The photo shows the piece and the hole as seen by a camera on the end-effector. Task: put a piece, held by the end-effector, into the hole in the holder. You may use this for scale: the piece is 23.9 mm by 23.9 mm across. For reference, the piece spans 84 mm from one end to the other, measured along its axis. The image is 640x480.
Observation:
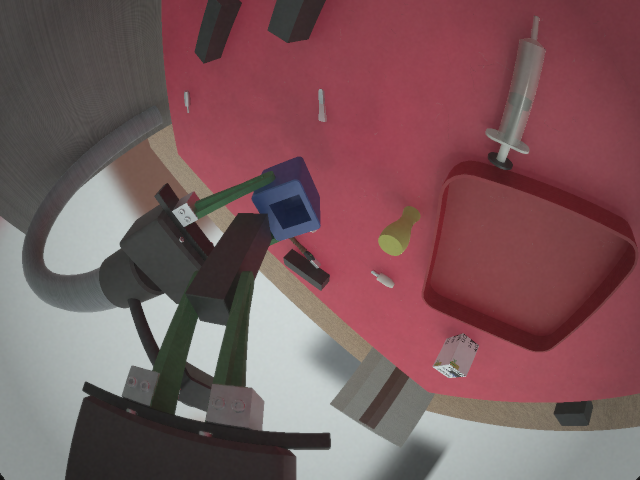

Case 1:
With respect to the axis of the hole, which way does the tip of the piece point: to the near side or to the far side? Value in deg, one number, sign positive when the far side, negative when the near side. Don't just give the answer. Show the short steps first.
Tip at (255, 226)
50 mm back along its center line: (231, 270)
If it were straight, that would be at (241, 274)
The difference has a component of 1.5 px to the near side
At about 1.03 px/mm, that's 1.5 / 1.03 = 1.5 mm
Its tail end leans asin(1.5 / 50) = 2° that way, so its tip points to the far side
=> 2

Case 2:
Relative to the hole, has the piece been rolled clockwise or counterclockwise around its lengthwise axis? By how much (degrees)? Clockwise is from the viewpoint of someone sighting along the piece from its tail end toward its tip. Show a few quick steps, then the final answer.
Across its tip, its midline runs from (241, 225) to (269, 226)
Matched to the hole, that would run from (243, 229) to (267, 222)
So it's rolled about 19° clockwise
=> Clockwise, 19°

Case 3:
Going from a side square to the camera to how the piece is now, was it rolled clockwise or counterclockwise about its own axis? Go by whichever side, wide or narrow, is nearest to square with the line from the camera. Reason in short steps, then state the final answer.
Across its tip, its midline runs from (241, 225) to (269, 226)
Square to the camera, that would run from (242, 218) to (268, 233)
So it's rolled about 34° counterclockwise
=> Counterclockwise

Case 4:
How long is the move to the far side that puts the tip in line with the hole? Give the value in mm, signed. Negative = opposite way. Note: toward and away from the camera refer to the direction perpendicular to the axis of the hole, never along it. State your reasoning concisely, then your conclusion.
Tip at (255, 226), hole at (290, 212)
Gap along the axis ≈ 2.3 mm
Pushed straight in, it lands at (255, 224)
Its miss has a component of 19.3 px to the far side
Scale that way ≈ 1.06 px/mm
Offset = 19.3 / 1.06 = 18.2 mm
=> -18.2

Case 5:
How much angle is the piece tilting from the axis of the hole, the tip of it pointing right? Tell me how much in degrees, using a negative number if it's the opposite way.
8

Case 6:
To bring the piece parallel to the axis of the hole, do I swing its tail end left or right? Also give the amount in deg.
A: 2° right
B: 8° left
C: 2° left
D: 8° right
D
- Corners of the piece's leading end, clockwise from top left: (239, 213), (267, 213), (271, 238), (244, 237)
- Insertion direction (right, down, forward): [-0.02, -0.62, 0.78]
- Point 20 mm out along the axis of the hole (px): (288, 229)
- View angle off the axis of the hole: 34°
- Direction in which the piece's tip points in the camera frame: [0.10, -0.57, 0.82]
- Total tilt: 8°
